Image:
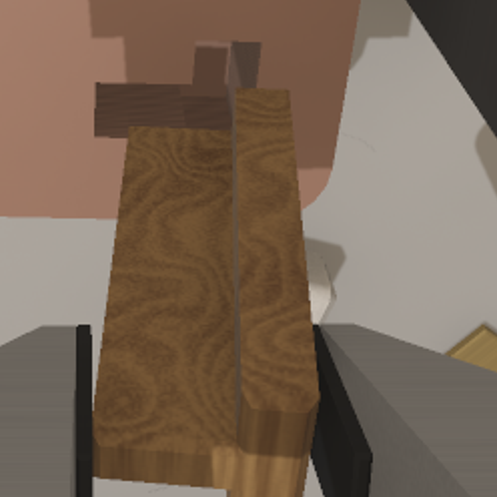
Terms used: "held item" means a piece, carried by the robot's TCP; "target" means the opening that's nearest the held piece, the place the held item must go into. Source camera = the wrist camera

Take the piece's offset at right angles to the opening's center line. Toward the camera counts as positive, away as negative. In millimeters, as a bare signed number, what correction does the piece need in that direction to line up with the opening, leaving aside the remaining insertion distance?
1.2
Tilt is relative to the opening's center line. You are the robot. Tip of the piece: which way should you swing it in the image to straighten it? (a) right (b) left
b
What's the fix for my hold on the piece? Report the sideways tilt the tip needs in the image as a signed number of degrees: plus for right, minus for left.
-6.6°
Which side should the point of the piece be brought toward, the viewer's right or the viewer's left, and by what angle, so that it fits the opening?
The viewer's left, 6.6°
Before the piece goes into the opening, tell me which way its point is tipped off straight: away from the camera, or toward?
Toward
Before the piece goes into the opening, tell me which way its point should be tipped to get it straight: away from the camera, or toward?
Away
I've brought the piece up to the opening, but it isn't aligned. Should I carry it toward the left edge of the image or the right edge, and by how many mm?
The left edge, 4.2 mm
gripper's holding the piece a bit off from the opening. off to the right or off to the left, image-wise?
to the right
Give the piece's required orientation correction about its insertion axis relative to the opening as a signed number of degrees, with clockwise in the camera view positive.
1.8°
